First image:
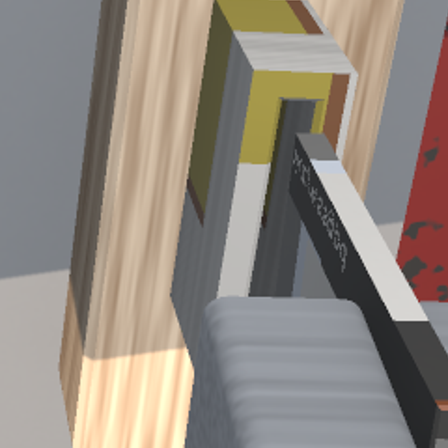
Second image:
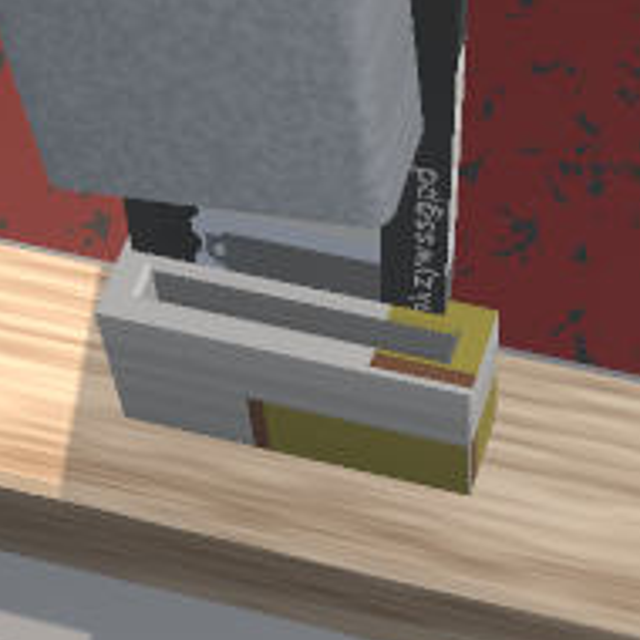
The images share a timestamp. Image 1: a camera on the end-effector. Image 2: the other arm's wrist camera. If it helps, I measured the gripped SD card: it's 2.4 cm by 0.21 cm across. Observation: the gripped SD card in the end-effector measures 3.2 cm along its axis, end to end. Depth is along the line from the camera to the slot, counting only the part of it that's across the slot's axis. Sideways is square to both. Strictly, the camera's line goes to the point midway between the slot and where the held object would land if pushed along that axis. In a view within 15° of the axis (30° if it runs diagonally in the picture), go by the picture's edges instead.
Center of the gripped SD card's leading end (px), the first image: x=291, y=273
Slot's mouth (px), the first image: x=276, y=241
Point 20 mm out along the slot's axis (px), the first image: x=353, y=409
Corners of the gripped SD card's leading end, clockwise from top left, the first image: x=295, y=131, x=323, y=132, x=287, y=405, x=260, y=405
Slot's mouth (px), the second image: x=295, y=311
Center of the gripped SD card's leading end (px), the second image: x=290, y=274
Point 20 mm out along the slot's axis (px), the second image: x=270, y=121
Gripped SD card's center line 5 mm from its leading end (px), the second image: x=287, y=227
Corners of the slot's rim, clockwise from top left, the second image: x=150, y=265, x=455, y=331, x=445, y=359, x=138, y=292
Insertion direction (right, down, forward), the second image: [0.05, 0.42, 0.91]
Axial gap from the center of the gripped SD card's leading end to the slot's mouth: 4.4 mm
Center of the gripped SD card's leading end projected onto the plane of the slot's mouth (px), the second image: x=295, y=311
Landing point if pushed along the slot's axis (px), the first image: x=276, y=241

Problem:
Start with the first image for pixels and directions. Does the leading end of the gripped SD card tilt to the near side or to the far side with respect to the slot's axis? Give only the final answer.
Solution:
Far side

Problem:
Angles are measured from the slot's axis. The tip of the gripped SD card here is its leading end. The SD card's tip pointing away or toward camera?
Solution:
away

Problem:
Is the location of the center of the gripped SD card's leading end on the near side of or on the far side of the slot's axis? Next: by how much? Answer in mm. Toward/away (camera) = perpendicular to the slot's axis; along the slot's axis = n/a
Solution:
0.0 mm

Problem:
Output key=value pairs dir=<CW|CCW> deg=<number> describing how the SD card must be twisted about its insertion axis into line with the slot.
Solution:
dir=CW deg=1.8
